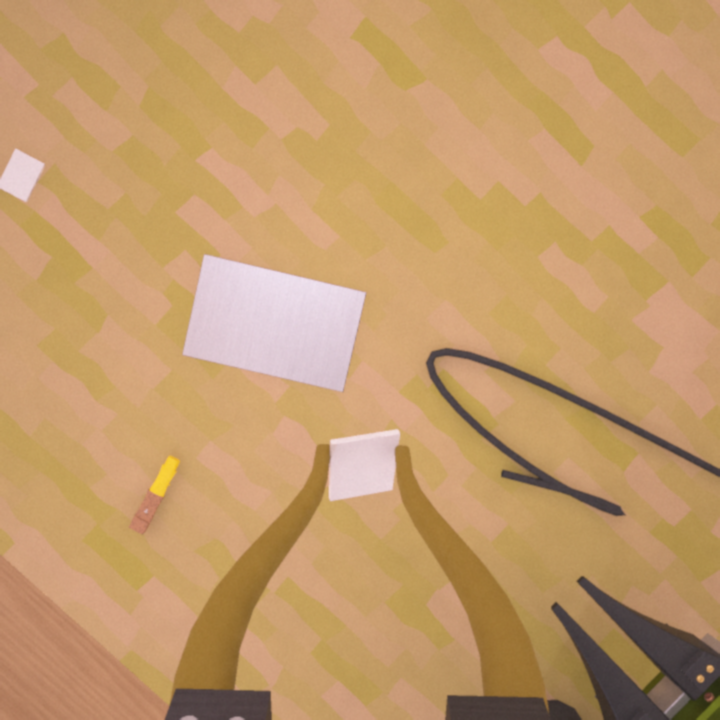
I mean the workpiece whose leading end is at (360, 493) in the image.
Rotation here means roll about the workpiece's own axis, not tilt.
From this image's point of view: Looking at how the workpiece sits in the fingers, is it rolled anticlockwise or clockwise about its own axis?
Anticlockwise

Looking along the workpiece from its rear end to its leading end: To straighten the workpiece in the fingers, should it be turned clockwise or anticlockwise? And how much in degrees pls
15° clockwise

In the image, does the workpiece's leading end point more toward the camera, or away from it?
Away

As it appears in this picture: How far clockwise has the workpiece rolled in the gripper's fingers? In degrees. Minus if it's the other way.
-15
